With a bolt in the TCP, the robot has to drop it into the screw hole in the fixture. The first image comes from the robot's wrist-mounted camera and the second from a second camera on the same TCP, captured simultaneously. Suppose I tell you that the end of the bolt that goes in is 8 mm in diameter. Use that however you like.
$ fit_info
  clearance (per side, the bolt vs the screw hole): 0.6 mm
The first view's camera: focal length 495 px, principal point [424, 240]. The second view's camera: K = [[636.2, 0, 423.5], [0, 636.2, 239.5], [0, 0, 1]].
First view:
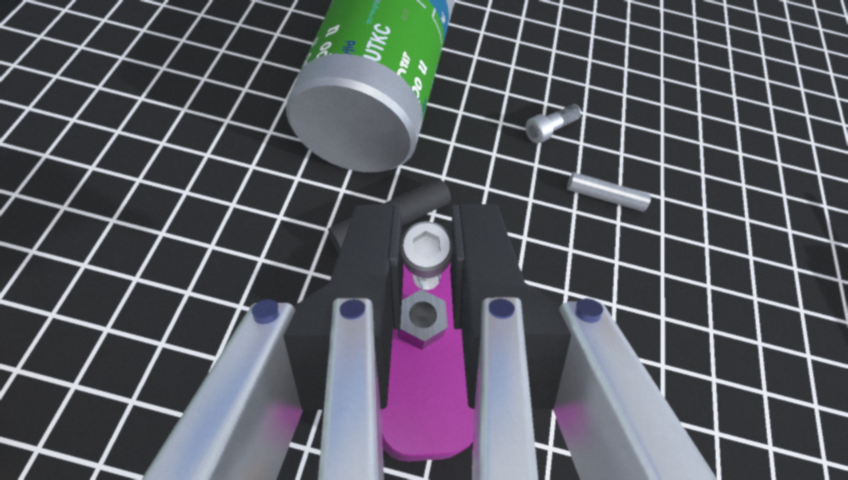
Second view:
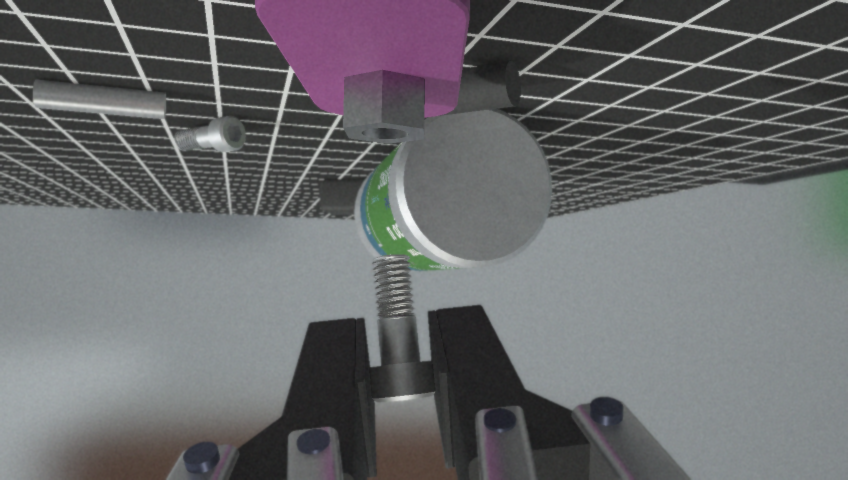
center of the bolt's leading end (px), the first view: [426, 276]
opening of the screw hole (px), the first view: [423, 314]
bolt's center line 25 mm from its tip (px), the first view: [426, 248]
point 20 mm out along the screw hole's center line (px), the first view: [430, 291]
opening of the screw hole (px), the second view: [385, 133]
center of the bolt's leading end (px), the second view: [390, 258]
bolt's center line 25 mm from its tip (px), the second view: [402, 384]
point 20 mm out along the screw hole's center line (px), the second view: [382, 233]
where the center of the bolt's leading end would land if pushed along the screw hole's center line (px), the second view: [392, 136]
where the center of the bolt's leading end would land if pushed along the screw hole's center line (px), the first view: [418, 307]
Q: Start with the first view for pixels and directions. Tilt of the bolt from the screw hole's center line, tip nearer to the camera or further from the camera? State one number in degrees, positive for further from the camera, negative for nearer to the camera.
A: +10
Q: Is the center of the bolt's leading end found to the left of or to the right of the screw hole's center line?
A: left
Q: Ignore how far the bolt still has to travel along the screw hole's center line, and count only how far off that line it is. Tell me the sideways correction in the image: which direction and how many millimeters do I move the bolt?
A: Right, 2 mm
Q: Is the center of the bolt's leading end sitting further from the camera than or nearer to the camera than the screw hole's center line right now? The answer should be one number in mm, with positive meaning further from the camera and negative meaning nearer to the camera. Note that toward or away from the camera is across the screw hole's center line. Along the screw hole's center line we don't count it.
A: +2
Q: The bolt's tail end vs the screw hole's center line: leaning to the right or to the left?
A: left
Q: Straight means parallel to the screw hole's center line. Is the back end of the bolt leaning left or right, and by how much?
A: Left, 4°
